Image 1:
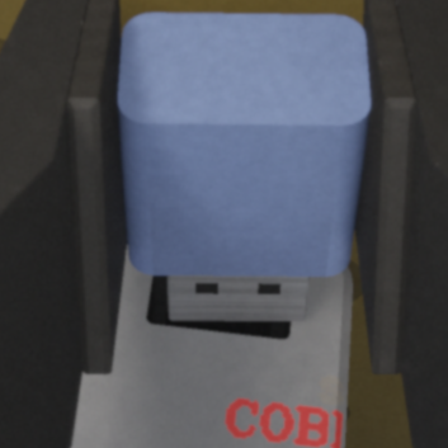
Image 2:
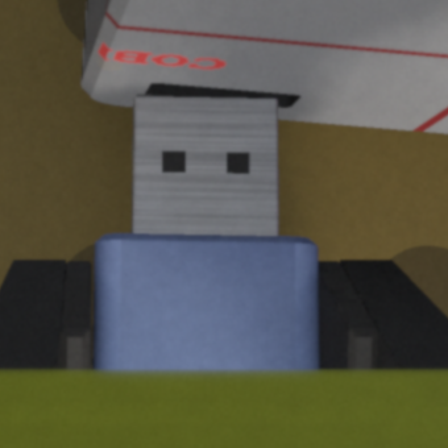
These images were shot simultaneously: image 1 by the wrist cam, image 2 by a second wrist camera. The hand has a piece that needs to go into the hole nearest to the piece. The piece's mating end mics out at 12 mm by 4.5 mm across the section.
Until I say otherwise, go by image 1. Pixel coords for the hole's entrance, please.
(220, 305)
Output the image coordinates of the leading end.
(237, 299)
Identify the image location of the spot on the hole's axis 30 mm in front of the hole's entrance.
(242, 101)
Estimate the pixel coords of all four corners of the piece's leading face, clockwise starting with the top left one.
(170, 276), (303, 277), (305, 322), (168, 321)
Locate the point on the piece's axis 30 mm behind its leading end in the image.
(243, 90)
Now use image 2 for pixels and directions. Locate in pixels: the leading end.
(204, 100)
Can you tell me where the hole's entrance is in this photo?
(222, 95)
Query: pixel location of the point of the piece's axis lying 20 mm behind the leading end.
(203, 339)
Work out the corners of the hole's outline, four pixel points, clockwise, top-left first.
(151, 82), (303, 95), (289, 108), (143, 96)
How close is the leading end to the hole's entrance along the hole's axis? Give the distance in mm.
0 mm
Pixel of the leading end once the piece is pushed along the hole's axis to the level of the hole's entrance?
(204, 95)
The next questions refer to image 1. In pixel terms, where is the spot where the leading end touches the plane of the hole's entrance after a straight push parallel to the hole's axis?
(236, 301)
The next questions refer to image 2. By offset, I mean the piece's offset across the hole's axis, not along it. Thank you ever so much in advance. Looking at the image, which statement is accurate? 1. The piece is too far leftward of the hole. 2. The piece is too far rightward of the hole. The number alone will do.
1
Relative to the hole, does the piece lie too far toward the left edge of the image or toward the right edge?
It lies too far toward the left edge.
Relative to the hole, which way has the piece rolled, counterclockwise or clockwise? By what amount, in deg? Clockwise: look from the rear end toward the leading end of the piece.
counterclockwise, 6 deg
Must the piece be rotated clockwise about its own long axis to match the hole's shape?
yes
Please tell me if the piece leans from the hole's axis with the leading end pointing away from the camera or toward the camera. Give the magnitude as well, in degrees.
toward, 1 deg
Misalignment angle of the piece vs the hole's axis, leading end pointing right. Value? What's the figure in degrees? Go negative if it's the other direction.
-3
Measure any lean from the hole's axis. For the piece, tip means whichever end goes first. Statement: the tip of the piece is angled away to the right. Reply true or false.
false
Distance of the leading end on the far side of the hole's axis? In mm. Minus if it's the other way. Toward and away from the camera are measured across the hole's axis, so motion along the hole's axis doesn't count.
0
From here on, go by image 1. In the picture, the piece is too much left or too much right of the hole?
Too much right
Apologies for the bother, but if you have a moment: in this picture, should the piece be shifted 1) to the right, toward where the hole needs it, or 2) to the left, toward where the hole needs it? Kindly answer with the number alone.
2
